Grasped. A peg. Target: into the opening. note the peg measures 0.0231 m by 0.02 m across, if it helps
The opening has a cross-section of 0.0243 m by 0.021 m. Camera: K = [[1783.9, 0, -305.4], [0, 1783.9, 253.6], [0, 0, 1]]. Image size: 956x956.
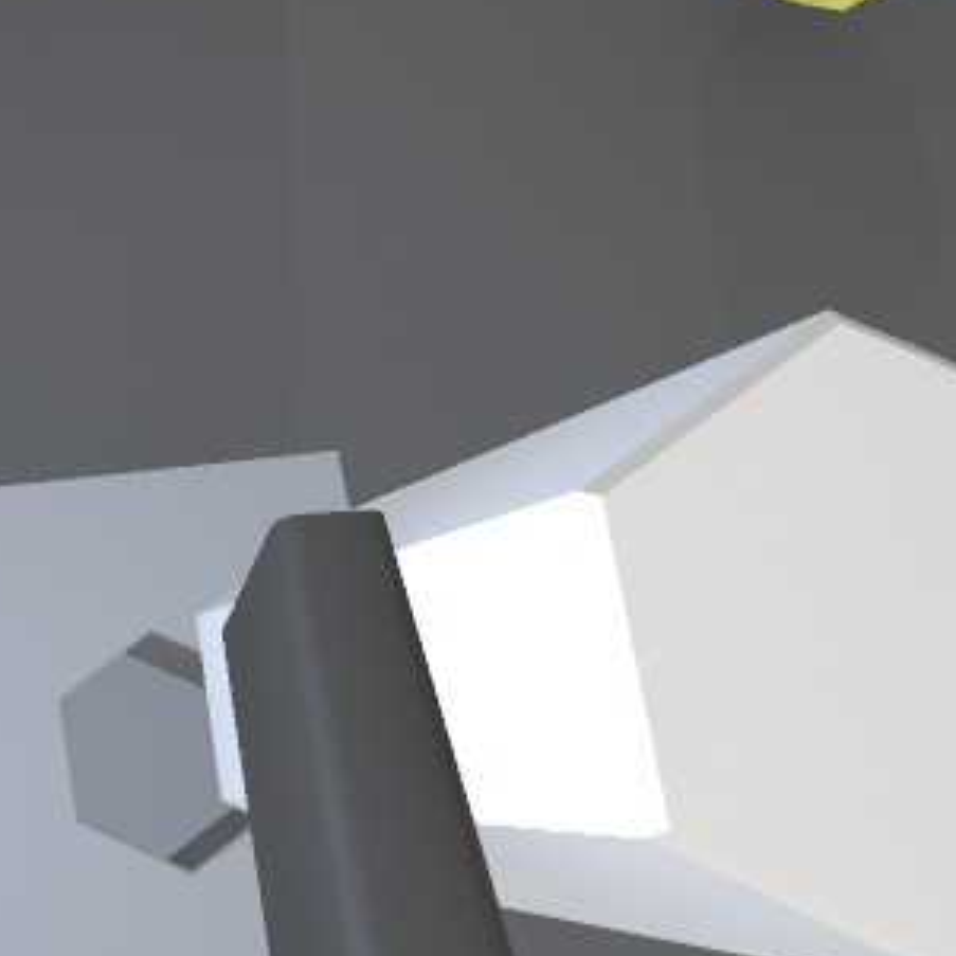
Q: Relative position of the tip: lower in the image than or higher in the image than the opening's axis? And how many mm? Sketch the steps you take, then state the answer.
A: Tip at (361, 696), opening at (171, 749)
Gap along the axis ≈ 75.3 mm
Pushed straight in, it lands at (175, 745)
Its miss has a component of 3.2 px up in the image
Scale that way ≈ 9.95 px/mm
Offset = 3.2 / 9.95 = 0.3 mm
Answer: 0.3 mm higher
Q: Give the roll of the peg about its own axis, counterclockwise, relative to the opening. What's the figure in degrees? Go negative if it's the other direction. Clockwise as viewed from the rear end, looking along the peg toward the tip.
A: -2
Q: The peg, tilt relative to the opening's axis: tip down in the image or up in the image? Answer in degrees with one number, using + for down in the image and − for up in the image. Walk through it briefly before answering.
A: Tip at (361, 696)
50 mm back along its center line: (792, 652)
If it were straight, that would be at (702, 605)
The difference has a component of 48.0 px down in the image
At about 27.29 px/mm, that's 48.0 / 27.29 = 1.8 mm
Its rear end leans asin(1.8 / 50) = 2° that way, so its tip points up in the image
Answer: -2
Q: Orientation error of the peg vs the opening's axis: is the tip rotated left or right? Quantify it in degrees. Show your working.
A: Tip at (361, 696)
50 mm back along its center line: (792, 652)
If it were straight, that would be at (702, 605)
The difference has a component of 83.2 px right
At about 27.73 px/mm, that's 83.2 / 27.73 = 3.0 mm
Its rear end leans asin(3.0 / 50) = 3° that way, so its tip points left
Answer: 3° left
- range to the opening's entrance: 20.0 cm
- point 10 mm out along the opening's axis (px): (187, 745)
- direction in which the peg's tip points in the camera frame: [0.04, 0.27, 0.96]
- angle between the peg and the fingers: 71°
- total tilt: 4°
